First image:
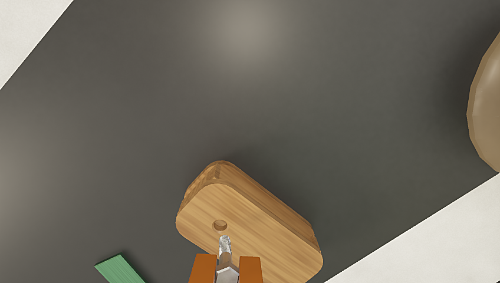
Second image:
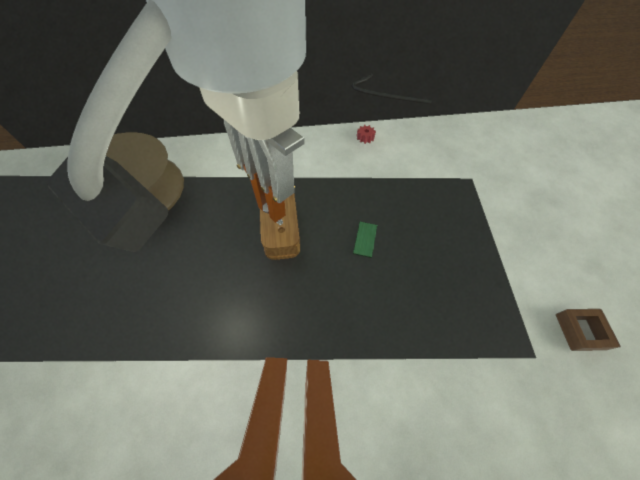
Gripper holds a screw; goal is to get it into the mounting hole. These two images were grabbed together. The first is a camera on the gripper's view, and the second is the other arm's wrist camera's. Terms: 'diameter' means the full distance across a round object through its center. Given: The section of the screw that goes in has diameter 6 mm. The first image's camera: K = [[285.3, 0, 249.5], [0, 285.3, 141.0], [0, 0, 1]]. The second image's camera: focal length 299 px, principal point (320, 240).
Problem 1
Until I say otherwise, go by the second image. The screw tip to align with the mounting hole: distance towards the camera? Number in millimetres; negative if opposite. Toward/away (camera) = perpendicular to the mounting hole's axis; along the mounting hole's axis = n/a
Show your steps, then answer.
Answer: The second image: tip at (280, 222), mounting hole at (281, 229)
The first image: tip at (224, 240), mounting hole at (220, 226)
Let g be the gap along the axis, d the offset away from the second image's camera, and s the offset to the right in the second image
s ≈ 0.4 mm
In the second image it looks 7.3 mm out along the axis: 0.55 g + 0.84 d = 7.3
In the first image it looks 3.0 mm across the axis (right is positive): 0.87 d - 0.49 s = 3.0
Solving: g = 7.7 mm, d = 3.7 mm
=> 3.7
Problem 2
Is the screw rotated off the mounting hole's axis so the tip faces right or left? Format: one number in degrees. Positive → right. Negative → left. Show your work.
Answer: Tip at (280, 222)
30 mm back along its center line: (269, 209)
If it were straight, that would be at (277, 205)
The difference has a component of 8.8 px left
At about 1.02 px/mm, that's 8.8 / 1.02 = 8.6 mm
Its back end leans asin(8.6 / 30) = 17° that way, so its tip points right
=> 17
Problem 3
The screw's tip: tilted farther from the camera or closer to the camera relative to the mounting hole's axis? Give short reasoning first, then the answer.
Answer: Tip at (280, 222)
30 mm back along its center line: (269, 209)
If it were straight, that would be at (277, 205)
The difference has a component of 2.1 px closer to the camera
At about 0.81 px/mm, that's 2.1 / 0.81 = 2.6 mm
Its back end leans asin(2.6 / 30) = 5° that way, so its tip points farther from the camera
=> farther
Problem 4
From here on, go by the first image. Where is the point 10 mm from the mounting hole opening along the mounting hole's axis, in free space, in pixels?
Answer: (218, 239)
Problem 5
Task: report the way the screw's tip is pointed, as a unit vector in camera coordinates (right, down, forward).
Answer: [-0.12, -0.09, 0.99]
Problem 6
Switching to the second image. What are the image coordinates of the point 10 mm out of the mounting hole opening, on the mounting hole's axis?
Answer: (280, 224)
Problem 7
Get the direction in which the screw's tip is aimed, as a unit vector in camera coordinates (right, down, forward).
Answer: [0.24, 0.37, 0.90]
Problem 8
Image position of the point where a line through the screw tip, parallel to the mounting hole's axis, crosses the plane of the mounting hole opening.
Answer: (281, 226)
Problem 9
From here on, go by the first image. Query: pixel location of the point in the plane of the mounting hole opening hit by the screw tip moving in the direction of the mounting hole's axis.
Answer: (225, 230)
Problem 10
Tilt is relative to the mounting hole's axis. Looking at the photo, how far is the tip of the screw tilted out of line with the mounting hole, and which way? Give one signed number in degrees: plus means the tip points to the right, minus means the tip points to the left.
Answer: -4°
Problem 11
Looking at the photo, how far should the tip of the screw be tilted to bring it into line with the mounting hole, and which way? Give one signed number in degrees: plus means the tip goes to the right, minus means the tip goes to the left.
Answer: 4°
